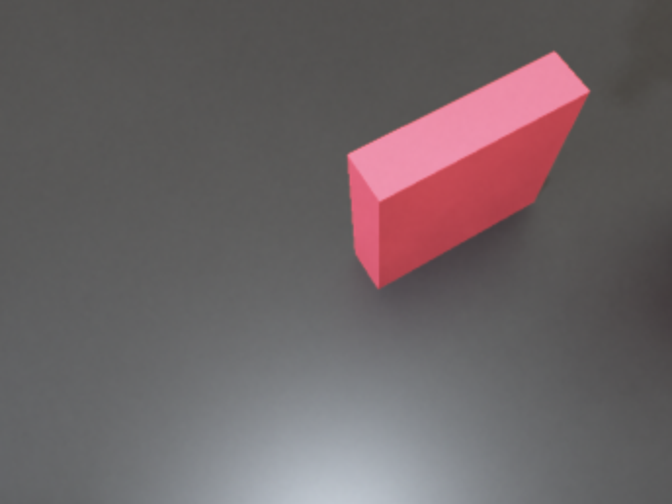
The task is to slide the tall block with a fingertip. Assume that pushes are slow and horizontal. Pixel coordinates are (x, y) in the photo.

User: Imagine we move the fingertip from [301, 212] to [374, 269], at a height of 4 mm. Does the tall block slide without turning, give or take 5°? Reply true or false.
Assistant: false

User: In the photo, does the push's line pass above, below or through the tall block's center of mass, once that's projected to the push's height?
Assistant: Below it

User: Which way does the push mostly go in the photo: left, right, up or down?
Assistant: right
